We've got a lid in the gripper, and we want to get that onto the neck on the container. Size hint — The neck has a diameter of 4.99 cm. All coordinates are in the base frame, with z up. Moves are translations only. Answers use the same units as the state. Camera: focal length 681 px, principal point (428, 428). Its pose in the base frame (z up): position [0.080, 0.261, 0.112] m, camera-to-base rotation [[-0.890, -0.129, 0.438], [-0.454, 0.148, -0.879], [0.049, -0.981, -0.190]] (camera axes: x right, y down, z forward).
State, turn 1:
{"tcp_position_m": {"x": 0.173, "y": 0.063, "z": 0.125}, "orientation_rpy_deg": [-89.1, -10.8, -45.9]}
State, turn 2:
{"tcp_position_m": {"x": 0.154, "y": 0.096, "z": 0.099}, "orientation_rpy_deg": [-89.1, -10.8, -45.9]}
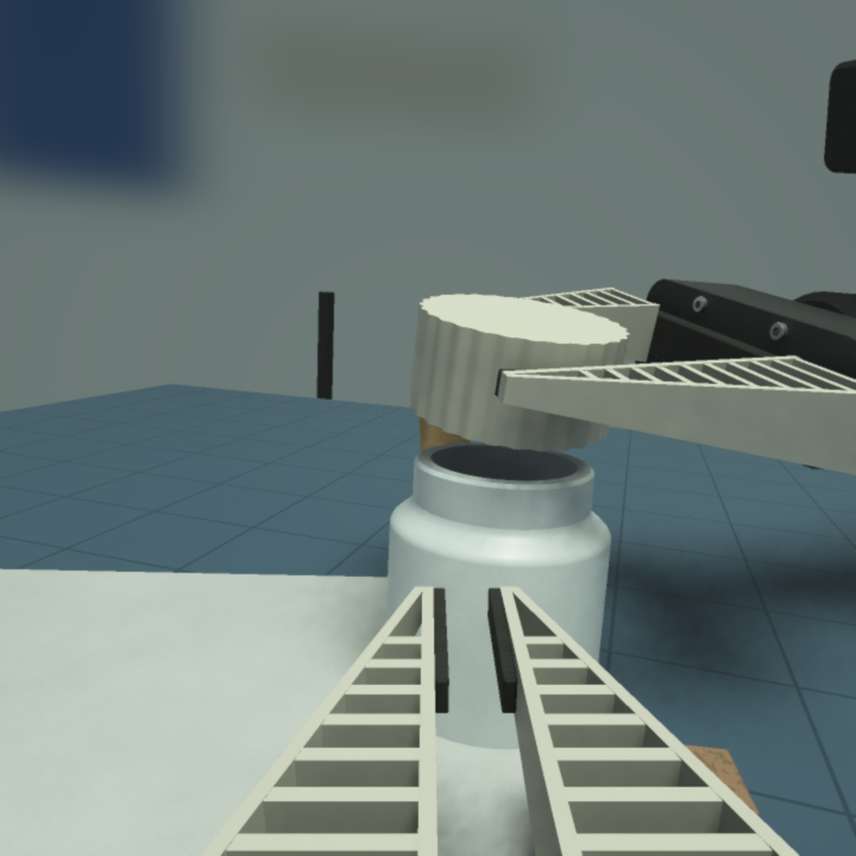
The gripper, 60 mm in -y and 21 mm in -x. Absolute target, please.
{"x": 0.133, "y": 0.036, "z": 0.099}

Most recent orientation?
[-89.1, -10.8, -45.9]
